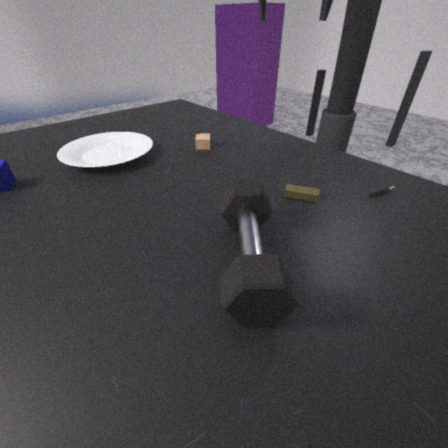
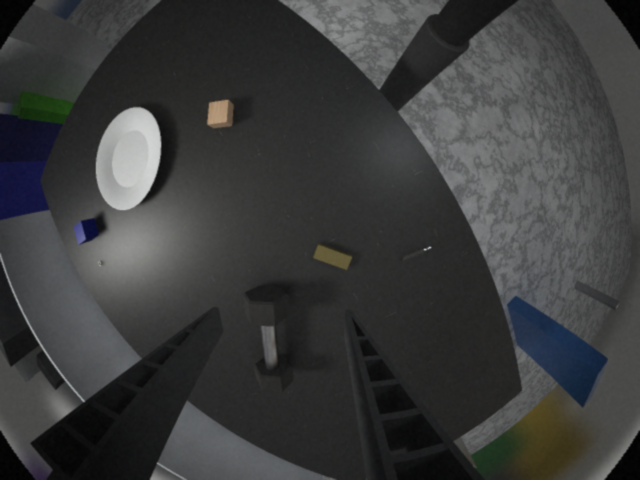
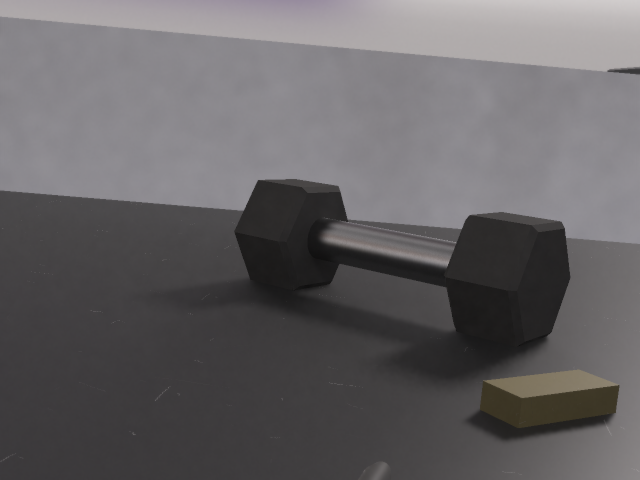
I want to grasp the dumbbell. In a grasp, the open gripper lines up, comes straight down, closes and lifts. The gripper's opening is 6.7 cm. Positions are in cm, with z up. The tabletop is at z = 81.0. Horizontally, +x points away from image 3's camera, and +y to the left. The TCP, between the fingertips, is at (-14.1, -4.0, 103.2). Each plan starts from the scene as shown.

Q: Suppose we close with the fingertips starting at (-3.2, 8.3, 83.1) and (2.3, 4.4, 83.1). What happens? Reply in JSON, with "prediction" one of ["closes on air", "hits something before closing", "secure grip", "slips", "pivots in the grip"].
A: {"prediction": "secure grip"}

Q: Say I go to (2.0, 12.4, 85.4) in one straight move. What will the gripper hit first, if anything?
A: The dumbbell

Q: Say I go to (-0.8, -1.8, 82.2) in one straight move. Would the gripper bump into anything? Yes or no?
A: Yes
